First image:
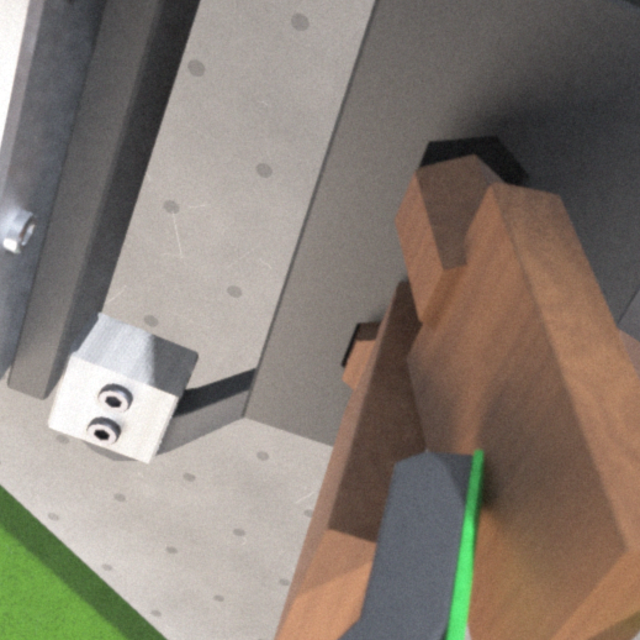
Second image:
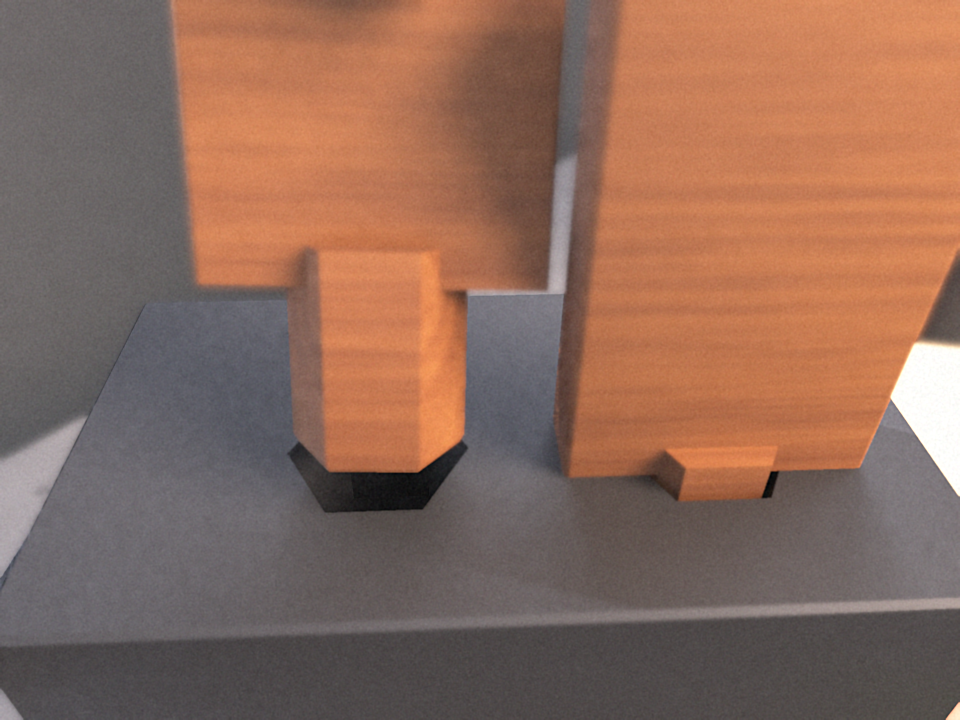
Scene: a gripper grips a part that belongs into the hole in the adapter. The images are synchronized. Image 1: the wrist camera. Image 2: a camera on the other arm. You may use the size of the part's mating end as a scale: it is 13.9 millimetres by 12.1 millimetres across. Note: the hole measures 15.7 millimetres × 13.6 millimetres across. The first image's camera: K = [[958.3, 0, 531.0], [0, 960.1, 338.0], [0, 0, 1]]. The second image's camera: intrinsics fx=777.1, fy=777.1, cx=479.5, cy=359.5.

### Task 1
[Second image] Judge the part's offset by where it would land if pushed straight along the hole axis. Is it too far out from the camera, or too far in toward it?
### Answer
Too far in toward the camera, 1.9 mm.
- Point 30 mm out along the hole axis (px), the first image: [437, 351]
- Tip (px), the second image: [379, 440]
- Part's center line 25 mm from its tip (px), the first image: [504, 363]
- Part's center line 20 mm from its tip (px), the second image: [376, 193]
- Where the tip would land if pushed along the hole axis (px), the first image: [455, 188]
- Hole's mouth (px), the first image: [471, 191]
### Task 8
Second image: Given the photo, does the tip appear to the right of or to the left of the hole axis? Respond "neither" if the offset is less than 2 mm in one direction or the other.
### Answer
neither
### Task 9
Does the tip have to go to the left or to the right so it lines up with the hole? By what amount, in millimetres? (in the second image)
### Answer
0.2 mm left
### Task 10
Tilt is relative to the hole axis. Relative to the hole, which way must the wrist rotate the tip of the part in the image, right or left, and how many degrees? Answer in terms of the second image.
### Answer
Right, 5 degrees
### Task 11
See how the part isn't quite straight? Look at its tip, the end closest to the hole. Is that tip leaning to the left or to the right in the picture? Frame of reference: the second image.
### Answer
Left
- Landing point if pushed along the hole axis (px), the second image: [381, 466]
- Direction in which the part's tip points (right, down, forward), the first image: [-0.25, -0.72, 0.64]
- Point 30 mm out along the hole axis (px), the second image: [342, 111]
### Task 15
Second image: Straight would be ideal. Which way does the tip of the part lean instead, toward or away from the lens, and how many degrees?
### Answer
Toward the lens, 20°
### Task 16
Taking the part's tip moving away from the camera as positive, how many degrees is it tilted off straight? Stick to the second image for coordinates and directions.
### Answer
-20°
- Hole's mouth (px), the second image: [378, 450]
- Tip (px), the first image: [452, 201]
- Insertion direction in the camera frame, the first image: [0.06, -0.61, 0.79]
